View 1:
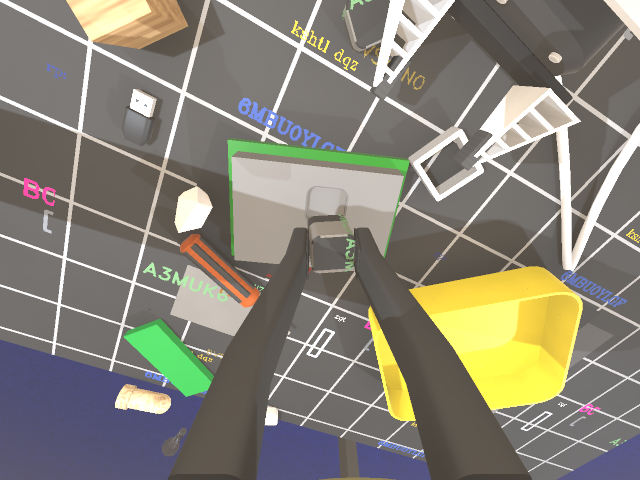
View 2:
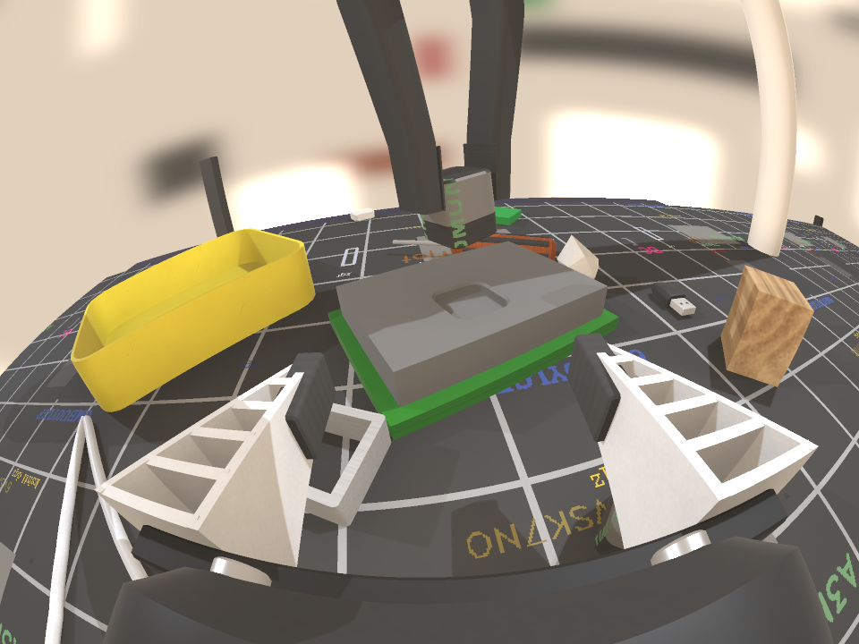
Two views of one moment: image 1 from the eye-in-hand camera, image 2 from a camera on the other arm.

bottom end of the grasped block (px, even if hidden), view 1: [326, 232]
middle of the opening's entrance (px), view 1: [326, 207]
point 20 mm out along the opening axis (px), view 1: [326, 219]
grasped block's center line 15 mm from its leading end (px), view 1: [330, 244]
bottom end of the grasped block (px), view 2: [461, 235]
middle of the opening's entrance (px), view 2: [470, 298]
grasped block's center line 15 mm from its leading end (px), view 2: [455, 199]
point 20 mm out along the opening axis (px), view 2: [469, 254]
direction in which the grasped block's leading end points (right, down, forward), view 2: [0.18, 0.80, 0.57]
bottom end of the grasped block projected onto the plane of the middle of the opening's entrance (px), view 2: [463, 293]
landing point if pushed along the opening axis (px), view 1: [325, 214]
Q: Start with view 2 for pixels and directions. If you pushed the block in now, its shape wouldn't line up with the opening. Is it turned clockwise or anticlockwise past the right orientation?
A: It's turned anticlockwise past it.
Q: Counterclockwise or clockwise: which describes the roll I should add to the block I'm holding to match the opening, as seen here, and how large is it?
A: Clockwise, 7°.
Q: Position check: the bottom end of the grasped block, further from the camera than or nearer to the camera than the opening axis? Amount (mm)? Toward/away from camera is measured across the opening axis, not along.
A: 4.2 mm further
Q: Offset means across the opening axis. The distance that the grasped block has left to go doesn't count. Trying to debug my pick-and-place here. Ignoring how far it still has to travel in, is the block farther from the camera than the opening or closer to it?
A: Farther
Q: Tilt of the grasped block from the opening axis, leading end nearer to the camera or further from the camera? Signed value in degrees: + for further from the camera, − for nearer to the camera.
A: 4
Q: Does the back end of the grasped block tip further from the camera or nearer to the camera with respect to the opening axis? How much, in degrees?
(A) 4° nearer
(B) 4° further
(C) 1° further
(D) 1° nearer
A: A
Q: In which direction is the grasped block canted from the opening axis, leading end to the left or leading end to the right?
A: right
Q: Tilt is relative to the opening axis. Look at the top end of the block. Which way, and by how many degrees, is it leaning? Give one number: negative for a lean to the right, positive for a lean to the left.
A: +6°
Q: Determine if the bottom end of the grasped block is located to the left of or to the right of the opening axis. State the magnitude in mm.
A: 3.2 mm left
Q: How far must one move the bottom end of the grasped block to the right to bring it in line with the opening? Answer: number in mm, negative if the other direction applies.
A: 3.2
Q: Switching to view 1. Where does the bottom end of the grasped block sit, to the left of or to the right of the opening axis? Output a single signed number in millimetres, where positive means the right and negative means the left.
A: -0.5
